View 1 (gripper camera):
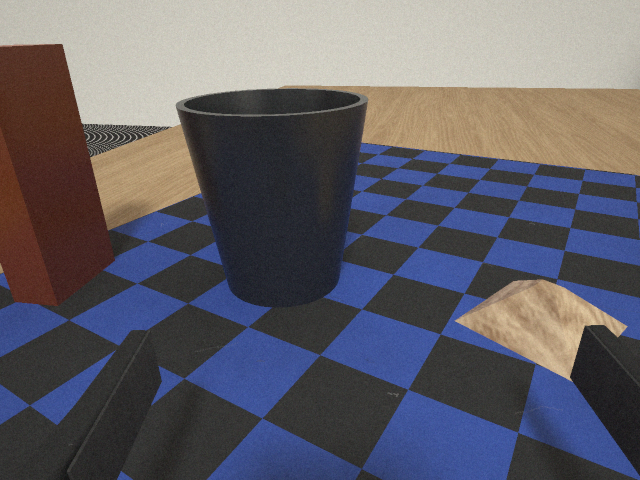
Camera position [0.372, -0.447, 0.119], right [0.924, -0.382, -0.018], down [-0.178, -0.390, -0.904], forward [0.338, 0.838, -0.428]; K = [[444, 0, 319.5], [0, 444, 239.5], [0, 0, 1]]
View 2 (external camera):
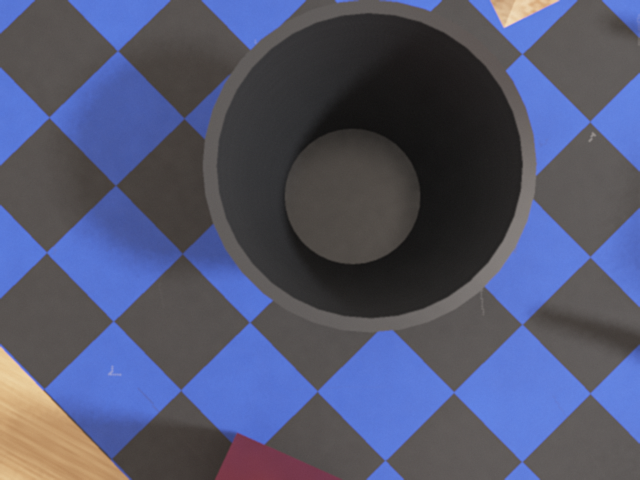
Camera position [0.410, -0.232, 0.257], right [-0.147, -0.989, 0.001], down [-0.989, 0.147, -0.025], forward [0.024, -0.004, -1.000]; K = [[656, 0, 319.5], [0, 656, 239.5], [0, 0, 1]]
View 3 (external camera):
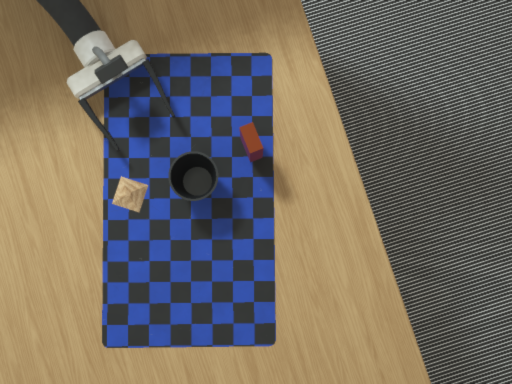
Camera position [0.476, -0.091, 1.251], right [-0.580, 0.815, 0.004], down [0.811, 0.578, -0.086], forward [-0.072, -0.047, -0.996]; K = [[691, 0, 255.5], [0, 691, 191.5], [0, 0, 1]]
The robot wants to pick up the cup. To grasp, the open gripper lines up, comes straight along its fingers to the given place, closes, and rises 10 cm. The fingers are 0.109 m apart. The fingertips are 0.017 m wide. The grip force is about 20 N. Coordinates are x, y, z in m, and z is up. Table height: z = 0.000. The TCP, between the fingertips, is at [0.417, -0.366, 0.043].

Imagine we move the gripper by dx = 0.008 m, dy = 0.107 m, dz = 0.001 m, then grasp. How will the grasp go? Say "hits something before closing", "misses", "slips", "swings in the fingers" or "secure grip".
secure grip

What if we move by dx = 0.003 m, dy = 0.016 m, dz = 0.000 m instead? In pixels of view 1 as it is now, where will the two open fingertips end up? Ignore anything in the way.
[162, 321] and [537, 317]

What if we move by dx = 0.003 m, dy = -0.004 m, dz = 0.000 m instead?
[170, 362] and [598, 357]

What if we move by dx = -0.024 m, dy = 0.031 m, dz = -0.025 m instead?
[86, 377] and [422, 374]

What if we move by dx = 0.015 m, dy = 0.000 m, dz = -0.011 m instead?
[220, 373] and [607, 369]
